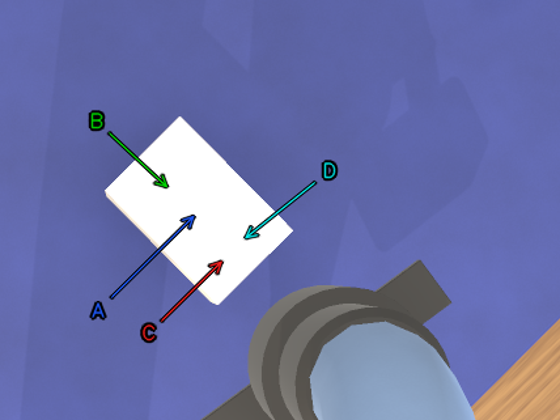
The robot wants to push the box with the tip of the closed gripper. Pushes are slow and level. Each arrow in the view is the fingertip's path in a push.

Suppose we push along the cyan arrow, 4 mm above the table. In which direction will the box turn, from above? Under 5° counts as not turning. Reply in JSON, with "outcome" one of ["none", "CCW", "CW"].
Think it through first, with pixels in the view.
The push goes from (314, 182) to (246, 237).
In the view, it goes mostly left.
The center of mass is at (196, 212).
The push's line passes below the center of mass.
Pushing left, below the center of mass, turns it clockwise.
Answer: {"outcome": "CW"}
